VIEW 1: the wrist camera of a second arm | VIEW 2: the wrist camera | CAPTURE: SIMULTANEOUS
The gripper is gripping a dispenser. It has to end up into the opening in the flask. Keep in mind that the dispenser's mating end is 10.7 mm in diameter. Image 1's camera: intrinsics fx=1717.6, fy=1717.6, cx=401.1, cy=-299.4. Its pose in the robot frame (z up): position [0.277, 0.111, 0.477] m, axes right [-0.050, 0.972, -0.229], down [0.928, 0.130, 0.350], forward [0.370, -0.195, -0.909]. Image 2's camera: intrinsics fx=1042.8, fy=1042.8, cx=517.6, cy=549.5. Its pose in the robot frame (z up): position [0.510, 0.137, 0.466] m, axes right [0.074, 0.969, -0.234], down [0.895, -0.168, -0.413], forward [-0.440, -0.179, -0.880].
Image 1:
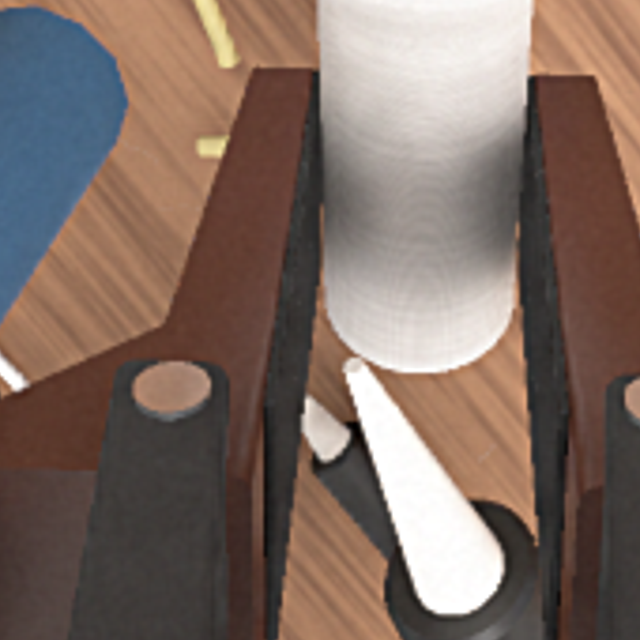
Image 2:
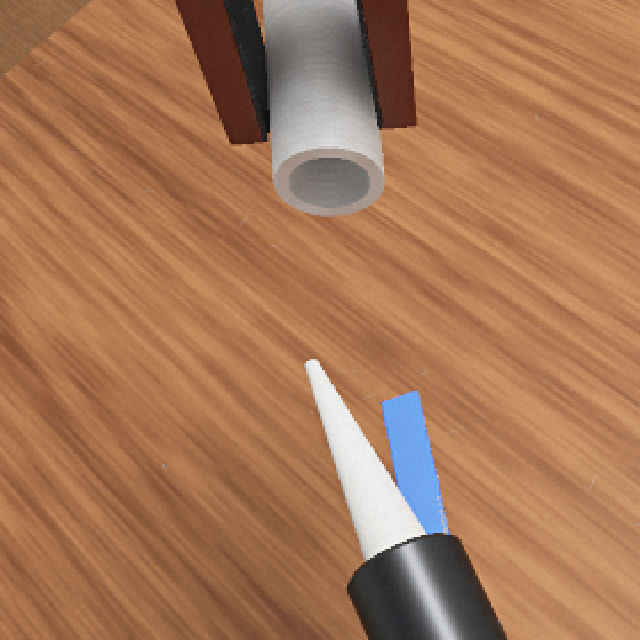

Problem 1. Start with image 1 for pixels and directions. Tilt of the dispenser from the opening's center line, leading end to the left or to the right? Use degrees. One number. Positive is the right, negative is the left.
-19

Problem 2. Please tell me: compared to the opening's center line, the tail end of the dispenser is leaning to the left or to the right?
right

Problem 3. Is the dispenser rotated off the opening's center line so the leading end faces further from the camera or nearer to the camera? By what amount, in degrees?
further, 2°

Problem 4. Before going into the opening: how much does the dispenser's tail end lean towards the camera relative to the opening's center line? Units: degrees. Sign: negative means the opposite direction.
2

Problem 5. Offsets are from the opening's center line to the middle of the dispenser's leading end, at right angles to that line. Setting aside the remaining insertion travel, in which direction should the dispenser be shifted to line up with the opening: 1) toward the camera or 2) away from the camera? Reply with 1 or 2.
1

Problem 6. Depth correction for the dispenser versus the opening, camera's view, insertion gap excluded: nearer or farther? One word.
nearer

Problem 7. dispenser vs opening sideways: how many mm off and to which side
6.3 mm, left

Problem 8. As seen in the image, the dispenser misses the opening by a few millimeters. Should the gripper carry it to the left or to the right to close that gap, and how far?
To the right, 6.3 mm
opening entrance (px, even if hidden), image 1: x=419, y=292
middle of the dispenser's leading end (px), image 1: x=353, y=365
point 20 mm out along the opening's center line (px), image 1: x=416, y=429
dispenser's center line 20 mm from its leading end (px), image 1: x=413, y=481
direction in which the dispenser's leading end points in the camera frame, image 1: [-0.31, -0.82, -0.48]
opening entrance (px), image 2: x=329, y=183
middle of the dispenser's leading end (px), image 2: x=311, y=363
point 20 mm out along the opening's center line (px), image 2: x=338, y=296
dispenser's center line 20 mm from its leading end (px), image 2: x=359, y=468
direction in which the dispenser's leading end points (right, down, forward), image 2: [-0.43, -0.86, 0.27]
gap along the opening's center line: 25.0 mm
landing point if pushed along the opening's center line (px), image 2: x=301, y=227
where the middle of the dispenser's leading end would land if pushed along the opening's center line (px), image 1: x=352, y=198
